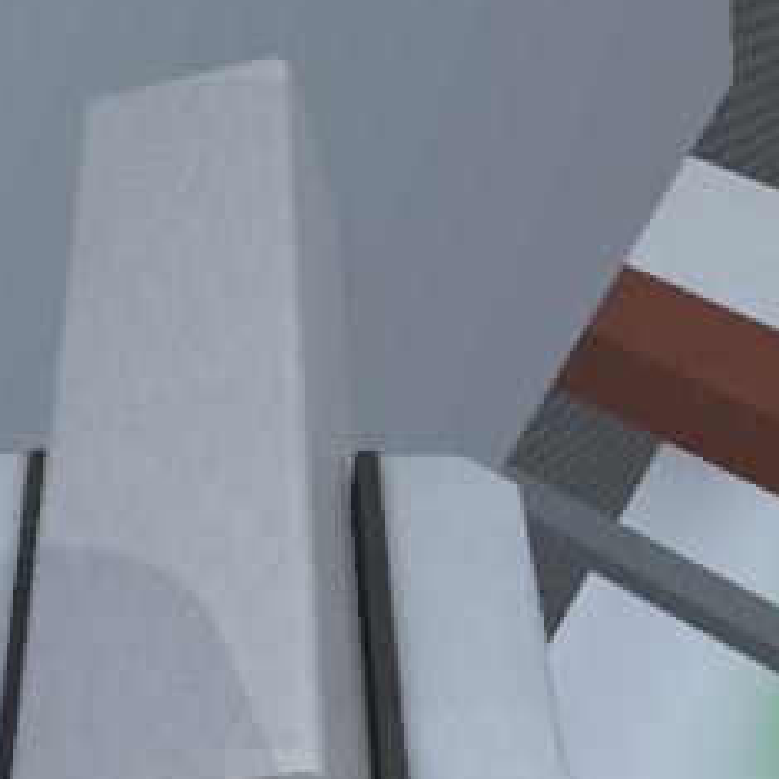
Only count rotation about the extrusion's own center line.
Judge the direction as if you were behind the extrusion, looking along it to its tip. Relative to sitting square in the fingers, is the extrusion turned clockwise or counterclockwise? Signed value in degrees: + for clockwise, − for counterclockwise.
-17.1
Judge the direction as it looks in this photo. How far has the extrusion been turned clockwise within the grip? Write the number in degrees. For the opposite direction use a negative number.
-17.1
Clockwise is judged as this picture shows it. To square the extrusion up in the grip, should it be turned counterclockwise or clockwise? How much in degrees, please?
Clockwise, 17.1 deg
